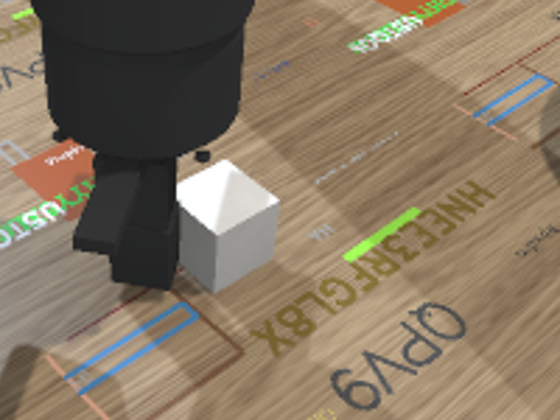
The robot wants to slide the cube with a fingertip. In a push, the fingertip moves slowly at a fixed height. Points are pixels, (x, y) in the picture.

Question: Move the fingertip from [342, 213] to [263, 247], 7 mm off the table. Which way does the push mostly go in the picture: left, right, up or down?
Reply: left

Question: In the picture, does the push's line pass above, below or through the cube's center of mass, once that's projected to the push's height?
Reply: Below it

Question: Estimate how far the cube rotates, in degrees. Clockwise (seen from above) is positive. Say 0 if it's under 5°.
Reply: 33
